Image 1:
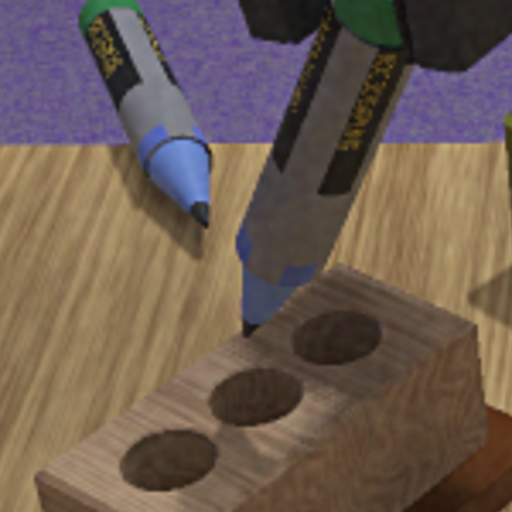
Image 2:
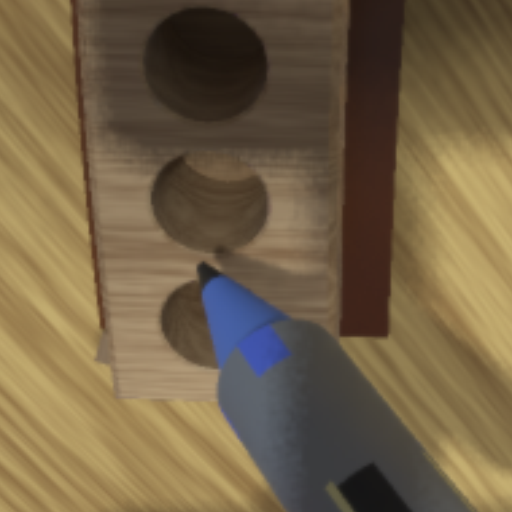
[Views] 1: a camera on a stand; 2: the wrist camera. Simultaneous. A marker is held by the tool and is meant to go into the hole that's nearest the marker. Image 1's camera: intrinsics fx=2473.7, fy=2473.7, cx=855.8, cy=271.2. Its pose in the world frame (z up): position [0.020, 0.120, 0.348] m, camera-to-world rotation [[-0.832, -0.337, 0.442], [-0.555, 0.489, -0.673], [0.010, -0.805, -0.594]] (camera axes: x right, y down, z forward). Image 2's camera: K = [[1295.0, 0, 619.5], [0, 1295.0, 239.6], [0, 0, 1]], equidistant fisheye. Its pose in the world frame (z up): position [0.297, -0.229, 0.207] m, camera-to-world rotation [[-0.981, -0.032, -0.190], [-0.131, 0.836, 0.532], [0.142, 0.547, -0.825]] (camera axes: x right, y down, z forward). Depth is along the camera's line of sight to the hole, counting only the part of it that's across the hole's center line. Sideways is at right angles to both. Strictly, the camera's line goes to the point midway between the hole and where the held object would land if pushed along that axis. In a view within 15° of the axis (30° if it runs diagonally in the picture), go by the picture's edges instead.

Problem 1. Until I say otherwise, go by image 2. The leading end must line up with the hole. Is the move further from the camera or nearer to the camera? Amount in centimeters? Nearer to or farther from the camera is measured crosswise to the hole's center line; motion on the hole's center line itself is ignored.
0.02 cm nearer

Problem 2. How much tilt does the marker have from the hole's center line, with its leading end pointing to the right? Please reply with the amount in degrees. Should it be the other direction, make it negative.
-26

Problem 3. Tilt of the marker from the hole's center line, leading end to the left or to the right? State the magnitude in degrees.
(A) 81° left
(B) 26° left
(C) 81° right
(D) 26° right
B
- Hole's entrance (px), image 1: (255, 394)
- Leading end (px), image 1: (246, 334)
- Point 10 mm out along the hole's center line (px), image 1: (248, 354)
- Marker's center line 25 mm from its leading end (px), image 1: (278, 258)
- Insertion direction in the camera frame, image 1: [-0.01, 0.80, 0.59]
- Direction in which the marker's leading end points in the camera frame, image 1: [-0.41, 0.57, 0.71]
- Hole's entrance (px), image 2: (208, 205)
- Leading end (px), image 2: (202, 267)
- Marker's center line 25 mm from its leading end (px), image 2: (270, 365)
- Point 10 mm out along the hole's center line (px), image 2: (200, 242)
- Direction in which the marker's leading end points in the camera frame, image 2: [-0.58, -0.47, 0.66]
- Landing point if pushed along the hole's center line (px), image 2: (215, 207)
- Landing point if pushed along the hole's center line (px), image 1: (257, 397)

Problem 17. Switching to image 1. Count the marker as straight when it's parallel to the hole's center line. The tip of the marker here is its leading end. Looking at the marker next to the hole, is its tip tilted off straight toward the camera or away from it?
Its tip is tilted off away from the camera.

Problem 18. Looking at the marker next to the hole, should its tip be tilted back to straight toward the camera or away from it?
Its tip should be tilted back toward the camera.

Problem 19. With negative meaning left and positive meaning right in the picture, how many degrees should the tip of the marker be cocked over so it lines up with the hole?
18°

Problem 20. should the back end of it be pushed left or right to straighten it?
left
